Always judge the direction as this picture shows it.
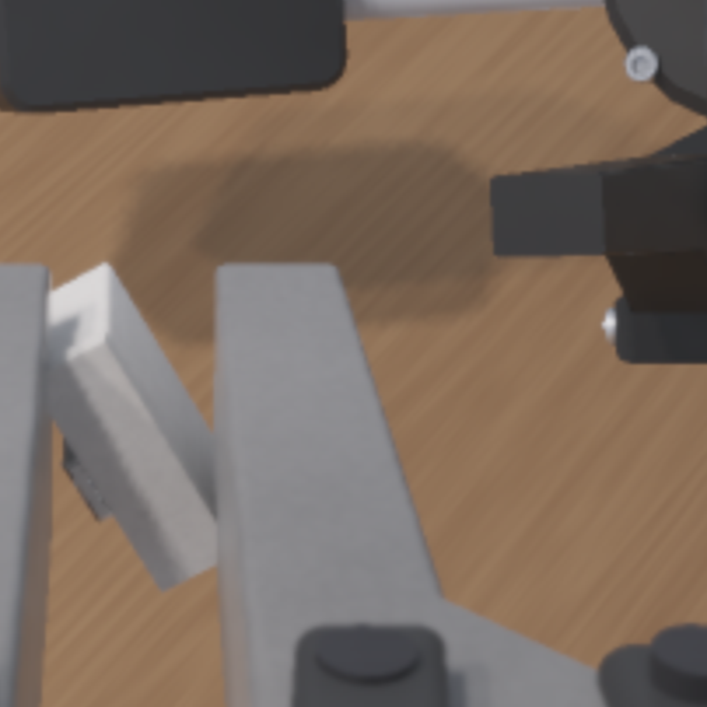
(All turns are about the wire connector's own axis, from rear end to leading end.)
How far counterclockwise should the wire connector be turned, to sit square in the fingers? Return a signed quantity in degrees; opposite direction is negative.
-30

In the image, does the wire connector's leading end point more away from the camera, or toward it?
away
